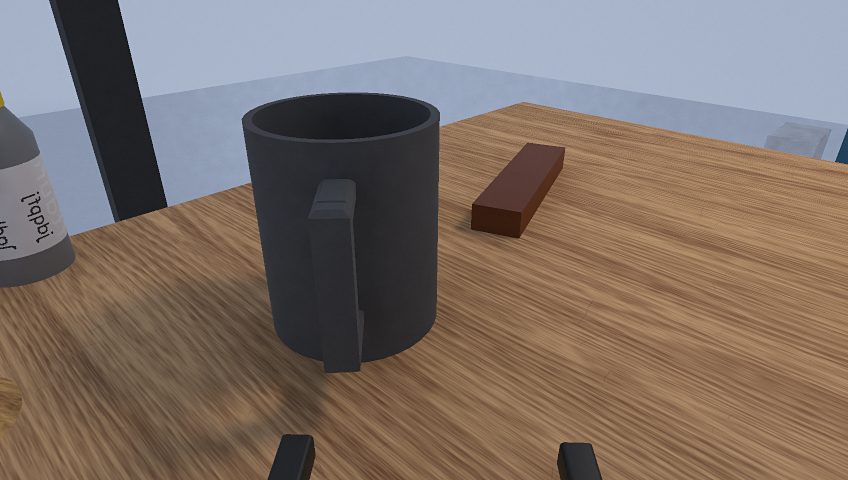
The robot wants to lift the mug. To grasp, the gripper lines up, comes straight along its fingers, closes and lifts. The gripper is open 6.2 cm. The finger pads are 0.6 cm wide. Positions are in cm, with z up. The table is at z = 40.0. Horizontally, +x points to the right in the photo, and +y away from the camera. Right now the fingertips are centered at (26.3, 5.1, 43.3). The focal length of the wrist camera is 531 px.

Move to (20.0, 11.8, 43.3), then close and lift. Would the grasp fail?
Yes.

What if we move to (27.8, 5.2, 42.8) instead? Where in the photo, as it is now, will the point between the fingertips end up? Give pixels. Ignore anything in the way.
(495, 458)

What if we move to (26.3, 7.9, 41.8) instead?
(433, 408)

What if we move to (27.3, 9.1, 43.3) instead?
(466, 348)

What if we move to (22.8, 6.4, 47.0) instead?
(296, 298)

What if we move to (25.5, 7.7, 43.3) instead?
(410, 377)

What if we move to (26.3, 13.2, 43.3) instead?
(431, 280)

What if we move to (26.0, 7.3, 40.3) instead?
(425, 458)
